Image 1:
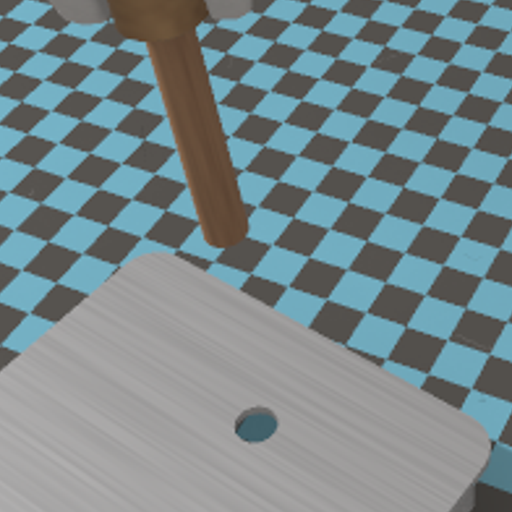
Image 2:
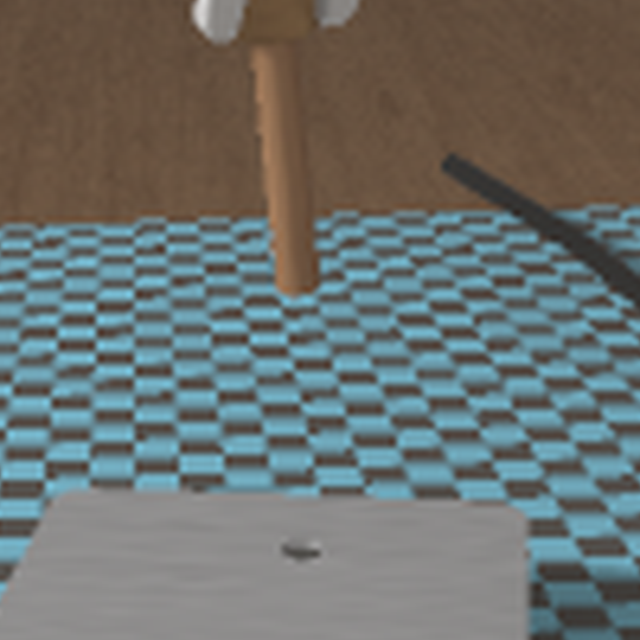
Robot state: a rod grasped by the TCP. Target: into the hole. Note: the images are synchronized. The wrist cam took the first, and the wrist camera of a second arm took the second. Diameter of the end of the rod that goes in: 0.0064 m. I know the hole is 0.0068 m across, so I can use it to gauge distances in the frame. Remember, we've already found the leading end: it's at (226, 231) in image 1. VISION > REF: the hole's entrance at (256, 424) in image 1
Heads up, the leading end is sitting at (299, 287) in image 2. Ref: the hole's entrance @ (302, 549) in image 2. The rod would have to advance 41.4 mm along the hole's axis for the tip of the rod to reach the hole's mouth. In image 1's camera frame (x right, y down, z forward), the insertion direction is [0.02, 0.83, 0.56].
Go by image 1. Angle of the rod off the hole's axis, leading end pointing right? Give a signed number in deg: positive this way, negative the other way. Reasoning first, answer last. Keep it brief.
Leading end at (226, 231)
30 mm back along its center line: (177, 61)
If it were straight, that would be at (200, 59)
The difference has a component of 22.2 px left
At about 8.04 px/mm, that's 22.2 / 8.04 = 2.8 mm
Its top leans asin(2.8 / 30) = 5° that way, so its leading end points right
So: 5
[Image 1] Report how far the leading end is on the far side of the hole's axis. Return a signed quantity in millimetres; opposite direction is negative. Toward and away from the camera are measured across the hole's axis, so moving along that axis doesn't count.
0.1
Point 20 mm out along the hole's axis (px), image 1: (242, 336)
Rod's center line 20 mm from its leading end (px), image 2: (286, 154)
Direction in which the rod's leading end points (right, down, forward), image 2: [0.10, 0.91, 0.40]
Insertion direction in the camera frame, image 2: [0.02, 0.93, 0.36]
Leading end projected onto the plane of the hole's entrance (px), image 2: (301, 549)
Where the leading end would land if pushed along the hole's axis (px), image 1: (256, 423)
